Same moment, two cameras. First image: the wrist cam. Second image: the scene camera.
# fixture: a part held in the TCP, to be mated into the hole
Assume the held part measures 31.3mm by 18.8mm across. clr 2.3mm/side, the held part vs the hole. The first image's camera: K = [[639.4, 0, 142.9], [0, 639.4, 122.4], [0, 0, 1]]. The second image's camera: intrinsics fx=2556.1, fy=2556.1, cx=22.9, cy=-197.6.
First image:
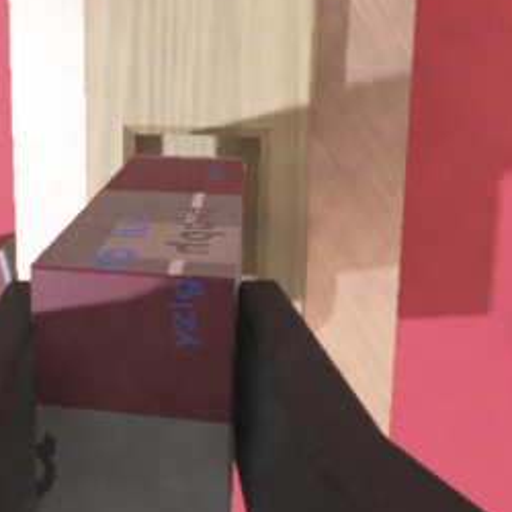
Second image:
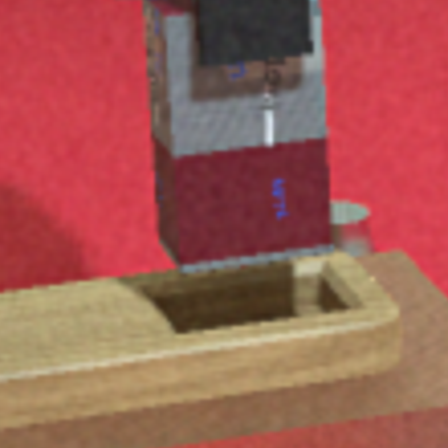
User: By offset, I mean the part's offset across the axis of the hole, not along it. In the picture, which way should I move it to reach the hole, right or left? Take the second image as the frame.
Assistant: right
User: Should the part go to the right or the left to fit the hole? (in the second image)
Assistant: It should go to the right.
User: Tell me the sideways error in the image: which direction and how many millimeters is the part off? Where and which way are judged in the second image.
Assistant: Left, 0.8 mm
